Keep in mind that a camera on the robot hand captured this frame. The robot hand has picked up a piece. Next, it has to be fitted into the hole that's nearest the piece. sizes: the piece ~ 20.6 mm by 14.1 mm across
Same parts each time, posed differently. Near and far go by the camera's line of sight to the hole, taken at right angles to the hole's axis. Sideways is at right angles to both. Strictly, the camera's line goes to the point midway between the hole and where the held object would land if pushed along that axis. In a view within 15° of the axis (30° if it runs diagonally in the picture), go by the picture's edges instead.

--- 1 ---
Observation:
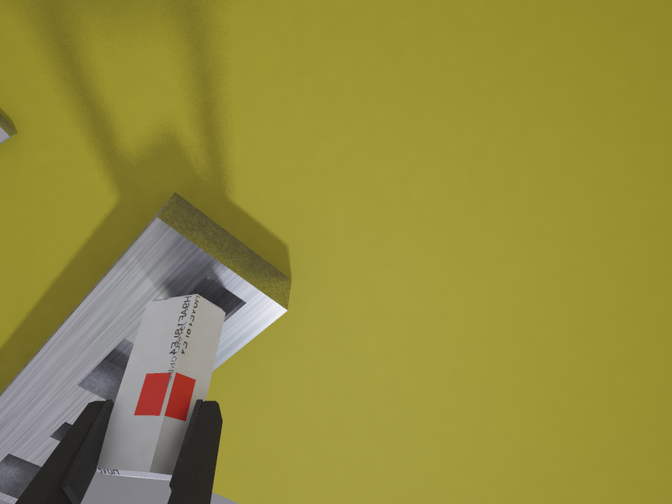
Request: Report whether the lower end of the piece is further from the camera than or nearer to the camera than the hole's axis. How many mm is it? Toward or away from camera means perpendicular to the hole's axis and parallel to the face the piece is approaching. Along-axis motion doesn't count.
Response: 3 mm nearer

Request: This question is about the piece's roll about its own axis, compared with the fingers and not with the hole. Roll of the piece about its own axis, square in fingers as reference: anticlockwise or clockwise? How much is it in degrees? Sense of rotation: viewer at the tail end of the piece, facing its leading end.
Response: 25° anticlockwise

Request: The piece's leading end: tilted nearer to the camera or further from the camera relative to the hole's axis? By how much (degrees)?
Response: 26° nearer

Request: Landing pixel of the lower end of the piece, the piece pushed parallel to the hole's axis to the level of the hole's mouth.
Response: (191, 295)

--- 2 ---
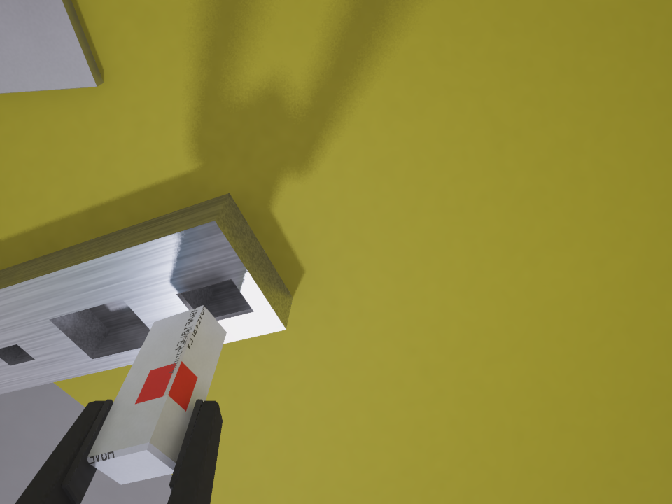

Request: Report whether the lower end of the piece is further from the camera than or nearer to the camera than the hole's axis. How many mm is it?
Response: 5 mm further

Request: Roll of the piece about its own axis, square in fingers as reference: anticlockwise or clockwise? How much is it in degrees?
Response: 24° anticlockwise

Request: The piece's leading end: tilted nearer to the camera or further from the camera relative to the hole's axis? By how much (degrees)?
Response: 2° further

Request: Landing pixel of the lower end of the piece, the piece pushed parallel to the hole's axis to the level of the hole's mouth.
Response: (200, 306)

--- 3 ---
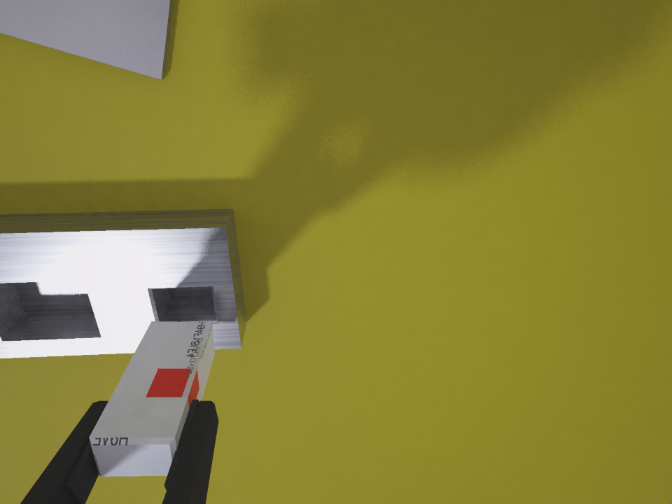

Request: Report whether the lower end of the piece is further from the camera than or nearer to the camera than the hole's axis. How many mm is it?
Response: 5 mm further

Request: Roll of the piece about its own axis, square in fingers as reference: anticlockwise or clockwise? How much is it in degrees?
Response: 4° clockwise

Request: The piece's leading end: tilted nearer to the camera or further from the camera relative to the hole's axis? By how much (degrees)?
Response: 0°

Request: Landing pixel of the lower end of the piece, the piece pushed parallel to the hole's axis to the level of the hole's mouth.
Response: (190, 321)

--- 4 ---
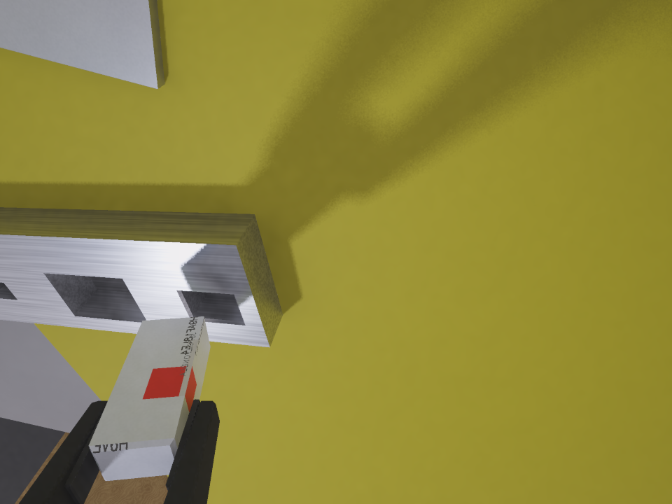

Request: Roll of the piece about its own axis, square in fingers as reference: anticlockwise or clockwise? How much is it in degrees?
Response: 0°

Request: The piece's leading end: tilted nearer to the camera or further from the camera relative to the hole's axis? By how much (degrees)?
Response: 18° further

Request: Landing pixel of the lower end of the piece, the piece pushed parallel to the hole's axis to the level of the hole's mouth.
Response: (194, 305)

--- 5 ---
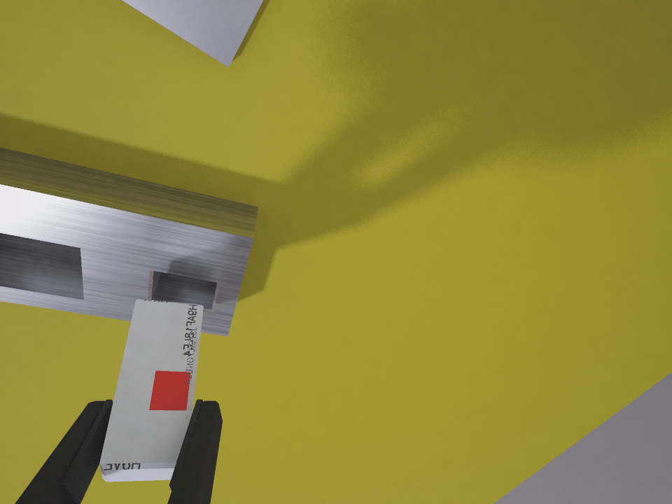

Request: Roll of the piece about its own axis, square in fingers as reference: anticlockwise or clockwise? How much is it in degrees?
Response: 19° clockwise

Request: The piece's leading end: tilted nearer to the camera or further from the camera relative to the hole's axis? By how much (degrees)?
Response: 7° nearer

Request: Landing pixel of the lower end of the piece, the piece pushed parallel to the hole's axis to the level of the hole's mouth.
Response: (175, 292)

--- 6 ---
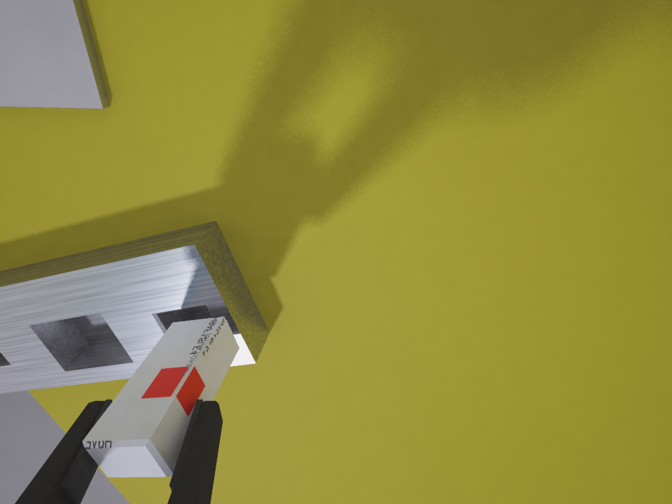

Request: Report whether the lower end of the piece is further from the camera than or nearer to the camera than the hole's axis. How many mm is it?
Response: 6 mm nearer

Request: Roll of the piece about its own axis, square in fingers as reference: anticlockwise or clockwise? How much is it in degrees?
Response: 15° anticlockwise

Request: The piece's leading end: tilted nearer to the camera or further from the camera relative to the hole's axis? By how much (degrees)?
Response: 1° further

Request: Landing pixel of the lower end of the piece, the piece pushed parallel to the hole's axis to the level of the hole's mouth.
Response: (210, 327)

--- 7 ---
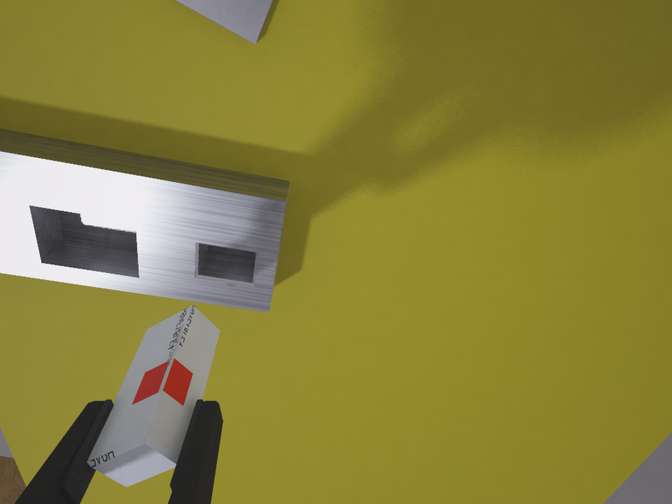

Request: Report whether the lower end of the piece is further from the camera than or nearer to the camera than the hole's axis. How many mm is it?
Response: 15 mm further

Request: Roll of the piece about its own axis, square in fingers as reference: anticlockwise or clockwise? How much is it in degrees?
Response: 31° anticlockwise

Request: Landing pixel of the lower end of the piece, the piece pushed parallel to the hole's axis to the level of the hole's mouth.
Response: (201, 288)

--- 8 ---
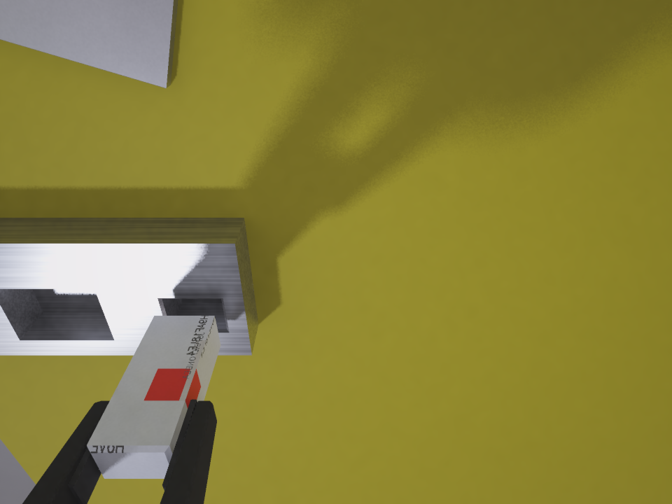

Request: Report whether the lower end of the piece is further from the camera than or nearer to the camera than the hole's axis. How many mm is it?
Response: 0 mm

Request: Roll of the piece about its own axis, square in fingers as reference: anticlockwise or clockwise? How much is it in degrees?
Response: 0°

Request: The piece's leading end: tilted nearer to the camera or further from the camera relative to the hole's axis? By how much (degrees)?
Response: 0°

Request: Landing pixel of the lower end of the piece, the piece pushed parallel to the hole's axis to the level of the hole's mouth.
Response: (194, 315)
